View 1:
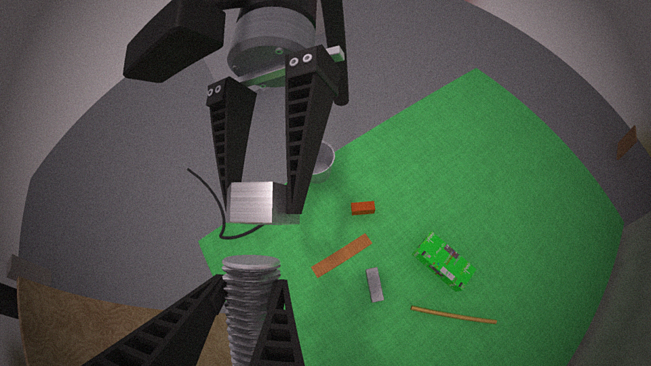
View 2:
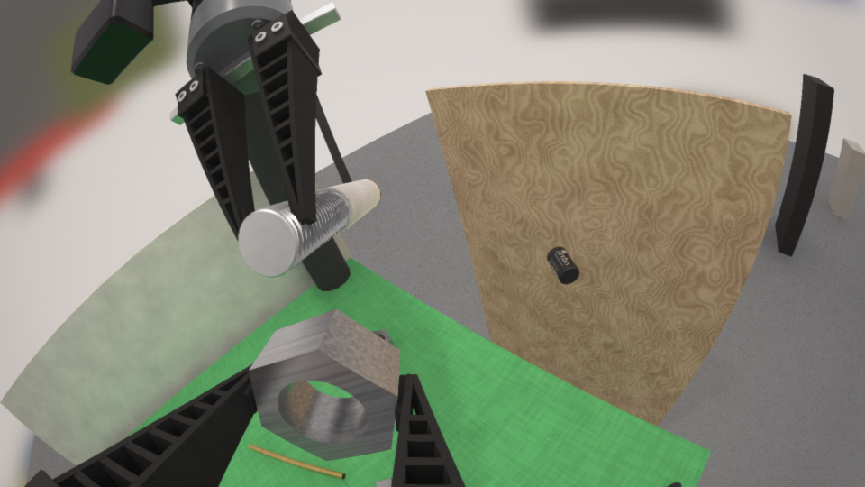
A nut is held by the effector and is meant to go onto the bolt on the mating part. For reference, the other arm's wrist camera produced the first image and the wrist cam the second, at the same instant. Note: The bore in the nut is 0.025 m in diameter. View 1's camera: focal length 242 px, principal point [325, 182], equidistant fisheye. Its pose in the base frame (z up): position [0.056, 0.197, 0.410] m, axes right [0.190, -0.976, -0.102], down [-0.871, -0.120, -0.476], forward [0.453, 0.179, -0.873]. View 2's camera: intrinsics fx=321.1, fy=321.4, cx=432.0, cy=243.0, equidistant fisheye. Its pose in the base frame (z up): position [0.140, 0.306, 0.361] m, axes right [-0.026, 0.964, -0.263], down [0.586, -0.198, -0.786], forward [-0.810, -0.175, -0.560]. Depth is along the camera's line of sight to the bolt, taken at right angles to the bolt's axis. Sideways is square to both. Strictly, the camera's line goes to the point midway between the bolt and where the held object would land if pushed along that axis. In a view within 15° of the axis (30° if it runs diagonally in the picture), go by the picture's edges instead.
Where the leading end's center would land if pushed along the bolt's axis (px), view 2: [344, 348]
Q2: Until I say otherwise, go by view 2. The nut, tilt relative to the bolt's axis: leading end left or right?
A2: Left
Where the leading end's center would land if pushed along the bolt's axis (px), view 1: [261, 245]
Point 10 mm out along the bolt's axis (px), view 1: [250, 234]
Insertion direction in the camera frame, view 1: [0.00, 0.99, -0.13]
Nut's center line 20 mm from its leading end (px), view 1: [262, 189]
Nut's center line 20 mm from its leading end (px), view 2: [322, 414]
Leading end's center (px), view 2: [336, 369]
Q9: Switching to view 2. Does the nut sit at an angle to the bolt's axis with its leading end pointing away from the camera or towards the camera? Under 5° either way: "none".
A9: none
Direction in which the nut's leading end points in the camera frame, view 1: [0.01, 0.98, -0.19]
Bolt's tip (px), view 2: [265, 244]
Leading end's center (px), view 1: [261, 224]
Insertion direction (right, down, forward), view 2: [-0.02, -0.23, 0.97]
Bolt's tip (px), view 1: [251, 259]
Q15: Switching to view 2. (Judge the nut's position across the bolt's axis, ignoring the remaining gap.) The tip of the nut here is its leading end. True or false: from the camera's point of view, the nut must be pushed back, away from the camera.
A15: False
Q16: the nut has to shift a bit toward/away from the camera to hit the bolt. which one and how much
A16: toward, 10 mm
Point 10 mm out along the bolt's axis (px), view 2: [250, 252]
